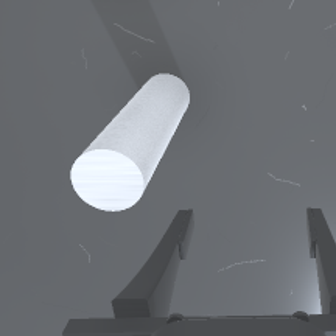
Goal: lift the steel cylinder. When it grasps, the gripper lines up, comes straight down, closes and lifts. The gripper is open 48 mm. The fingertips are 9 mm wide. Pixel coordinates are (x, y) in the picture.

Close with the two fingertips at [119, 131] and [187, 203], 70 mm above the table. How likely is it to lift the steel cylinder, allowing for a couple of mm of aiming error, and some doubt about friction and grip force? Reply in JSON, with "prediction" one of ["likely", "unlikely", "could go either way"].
{"prediction": "unlikely"}
